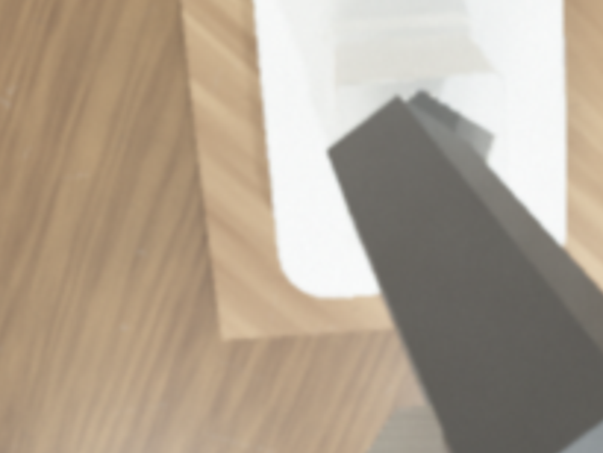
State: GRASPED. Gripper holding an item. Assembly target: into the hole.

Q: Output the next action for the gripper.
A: Swing the item's tail end 7 deg left, pivoting on its tip. Turn it 3 deg counterclockwise, as seen from its tail end. Shift the item 5 mm right and 4 mm away from the camera. Then push it straight in.
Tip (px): (397,168)
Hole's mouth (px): (424,163)
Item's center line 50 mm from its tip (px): (471,289)
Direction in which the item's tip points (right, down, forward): [-0.14, -0.19, 0.97]
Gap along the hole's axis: 11 mm
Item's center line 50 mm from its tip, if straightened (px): (425,294)
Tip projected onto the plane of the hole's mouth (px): (392,149)
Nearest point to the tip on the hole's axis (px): (430,182)
